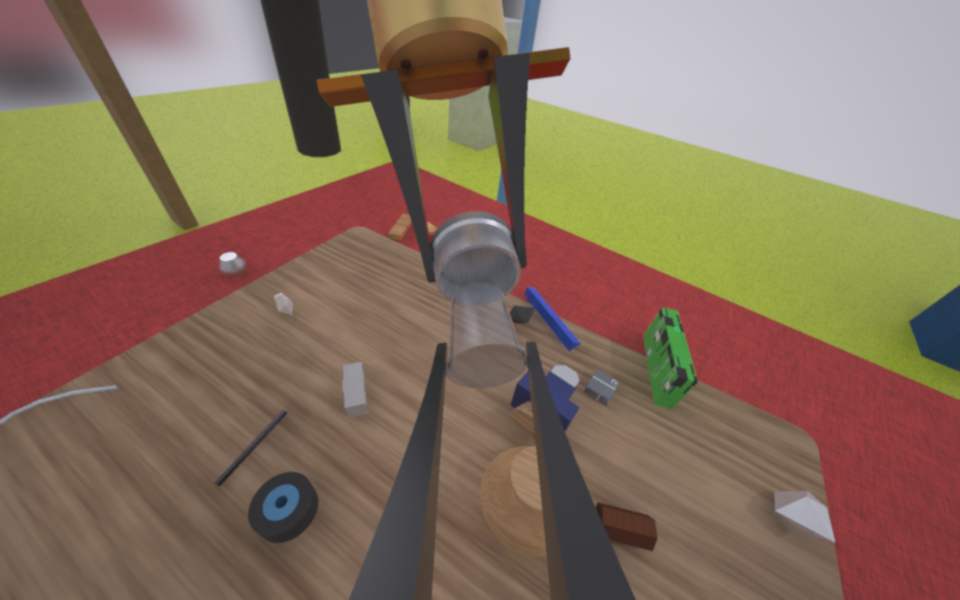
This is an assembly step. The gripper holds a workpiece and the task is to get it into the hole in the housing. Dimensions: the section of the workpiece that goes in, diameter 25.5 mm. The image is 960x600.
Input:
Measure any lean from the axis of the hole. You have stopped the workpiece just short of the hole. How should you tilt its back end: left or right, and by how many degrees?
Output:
Right, 1.9°
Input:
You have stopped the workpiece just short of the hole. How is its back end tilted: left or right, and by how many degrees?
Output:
Left, 1.9°
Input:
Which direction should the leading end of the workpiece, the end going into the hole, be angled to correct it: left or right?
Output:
left
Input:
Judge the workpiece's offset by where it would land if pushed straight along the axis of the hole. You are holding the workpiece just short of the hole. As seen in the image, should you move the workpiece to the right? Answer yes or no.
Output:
Yes
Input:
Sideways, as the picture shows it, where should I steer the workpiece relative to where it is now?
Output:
Further right
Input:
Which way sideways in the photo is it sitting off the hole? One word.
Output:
left
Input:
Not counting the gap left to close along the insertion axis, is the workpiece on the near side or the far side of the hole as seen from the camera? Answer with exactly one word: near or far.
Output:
far
